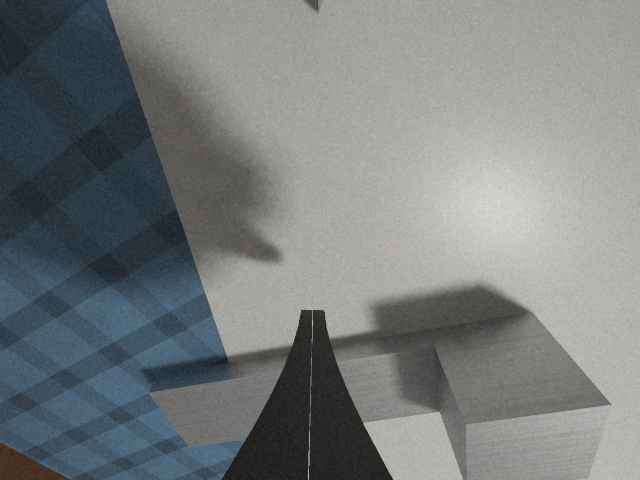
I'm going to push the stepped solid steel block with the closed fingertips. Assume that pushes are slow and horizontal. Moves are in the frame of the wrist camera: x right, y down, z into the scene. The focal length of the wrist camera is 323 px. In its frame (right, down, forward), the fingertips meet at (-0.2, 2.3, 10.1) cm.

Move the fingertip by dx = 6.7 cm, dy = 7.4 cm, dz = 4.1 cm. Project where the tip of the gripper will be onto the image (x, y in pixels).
(466, 461)

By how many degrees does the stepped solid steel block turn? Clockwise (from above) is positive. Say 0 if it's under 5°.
0

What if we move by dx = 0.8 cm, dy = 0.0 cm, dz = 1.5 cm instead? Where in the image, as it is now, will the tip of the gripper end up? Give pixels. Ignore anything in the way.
(334, 305)

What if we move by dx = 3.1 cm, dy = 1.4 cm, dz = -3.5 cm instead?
(458, 421)
